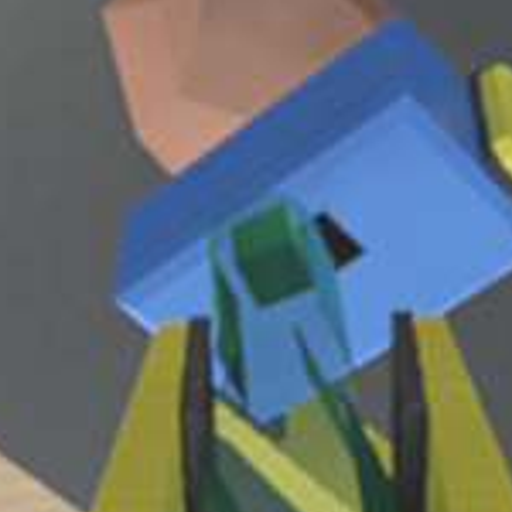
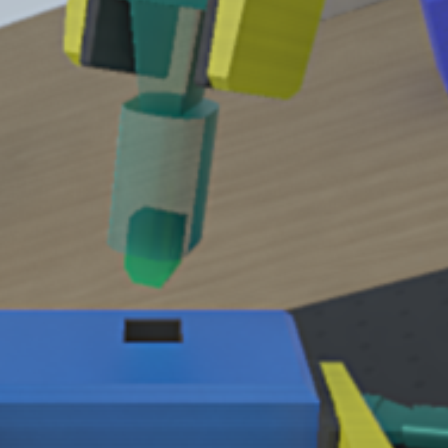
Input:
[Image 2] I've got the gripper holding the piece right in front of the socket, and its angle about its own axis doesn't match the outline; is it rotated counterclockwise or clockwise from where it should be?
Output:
It's rotated 18° clockwise from where it should be.
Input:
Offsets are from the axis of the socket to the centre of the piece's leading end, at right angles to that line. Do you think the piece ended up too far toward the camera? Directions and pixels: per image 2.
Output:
No
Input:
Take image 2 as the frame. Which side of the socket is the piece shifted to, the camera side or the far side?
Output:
The far side, 7 mm.
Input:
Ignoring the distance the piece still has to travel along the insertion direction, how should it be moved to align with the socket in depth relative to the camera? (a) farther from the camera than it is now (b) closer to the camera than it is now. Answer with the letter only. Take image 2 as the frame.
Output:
b
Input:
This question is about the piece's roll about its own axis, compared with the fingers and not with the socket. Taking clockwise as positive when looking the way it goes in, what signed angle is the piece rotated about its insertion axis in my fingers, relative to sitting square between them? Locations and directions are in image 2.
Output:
-21°
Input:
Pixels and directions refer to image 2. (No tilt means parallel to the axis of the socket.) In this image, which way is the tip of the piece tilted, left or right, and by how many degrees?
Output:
Left, 6 degrees
